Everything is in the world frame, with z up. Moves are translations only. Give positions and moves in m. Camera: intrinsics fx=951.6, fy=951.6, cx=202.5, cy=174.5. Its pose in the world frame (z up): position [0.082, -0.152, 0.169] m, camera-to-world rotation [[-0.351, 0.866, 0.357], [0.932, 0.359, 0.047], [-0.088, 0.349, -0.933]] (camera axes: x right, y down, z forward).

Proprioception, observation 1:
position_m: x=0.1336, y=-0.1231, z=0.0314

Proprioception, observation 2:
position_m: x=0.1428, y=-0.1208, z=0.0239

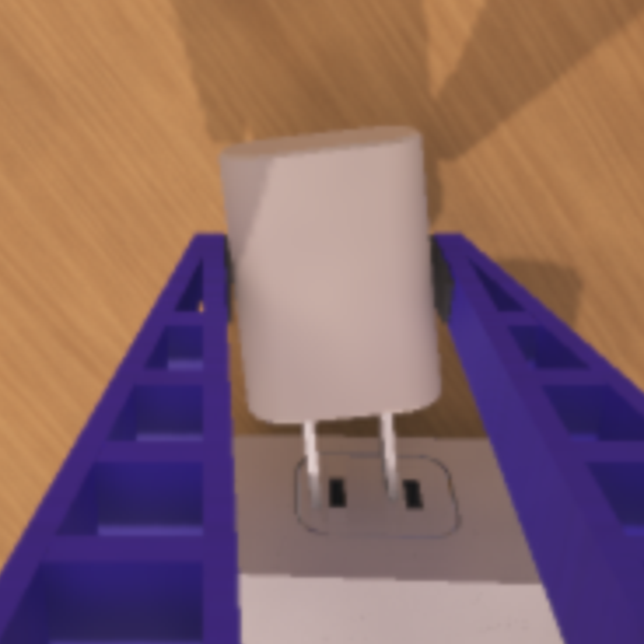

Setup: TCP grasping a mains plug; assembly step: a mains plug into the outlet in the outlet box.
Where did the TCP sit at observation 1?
x=0.1336, y=-0.1231, z=0.0314

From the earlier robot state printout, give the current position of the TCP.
x=0.1428, y=-0.1208, z=0.0239
